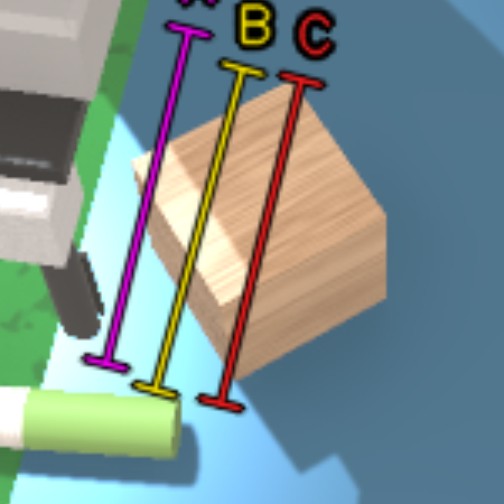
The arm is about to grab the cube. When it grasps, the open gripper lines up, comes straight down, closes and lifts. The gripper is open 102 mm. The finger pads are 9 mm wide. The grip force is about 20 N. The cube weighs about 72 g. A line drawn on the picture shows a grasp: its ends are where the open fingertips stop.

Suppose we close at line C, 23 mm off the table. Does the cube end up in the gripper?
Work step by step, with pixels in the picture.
Open fingertips: [220, 403] and [301, 80]
Way in: clear.
The fingers overlap it by 26 mm from their tips.
Width at the pads: 68 mm
Once gripped, the pads press on it head-on.
Weight: about 72 g
Center of mass: [262, 232], 2 mm horizontally from the middle of where it's gripped
The pads can hold that.
Answer: Yes
